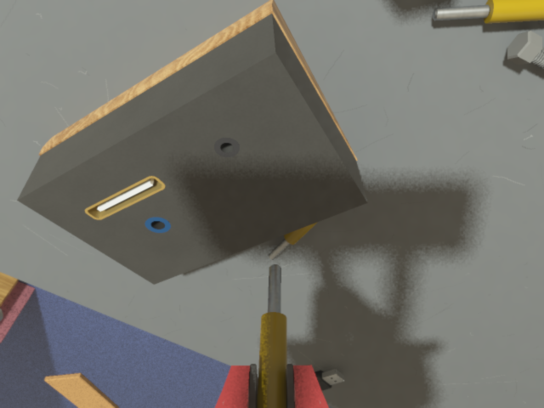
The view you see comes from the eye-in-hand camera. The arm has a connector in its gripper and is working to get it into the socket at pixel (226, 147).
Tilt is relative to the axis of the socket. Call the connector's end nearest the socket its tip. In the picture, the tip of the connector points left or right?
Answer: right
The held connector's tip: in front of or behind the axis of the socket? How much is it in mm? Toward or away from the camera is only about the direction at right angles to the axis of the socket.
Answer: 21 mm behind
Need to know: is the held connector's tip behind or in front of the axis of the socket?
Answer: Behind
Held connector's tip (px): (275, 266)
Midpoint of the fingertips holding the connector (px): (271, 372)
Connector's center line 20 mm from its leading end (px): (273, 324)
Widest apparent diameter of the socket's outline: 13 px
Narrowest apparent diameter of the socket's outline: 10 px
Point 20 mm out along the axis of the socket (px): (224, 189)
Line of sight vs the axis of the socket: 40.1°
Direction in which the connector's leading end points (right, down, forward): [0.03, -0.74, 0.67]
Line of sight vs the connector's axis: 56.7°
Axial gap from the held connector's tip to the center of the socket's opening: 35 mm
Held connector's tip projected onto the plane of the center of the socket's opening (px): (271, 189)
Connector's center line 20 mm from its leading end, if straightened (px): (278, 324)
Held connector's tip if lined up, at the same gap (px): (222, 227)
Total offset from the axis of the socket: 26 mm
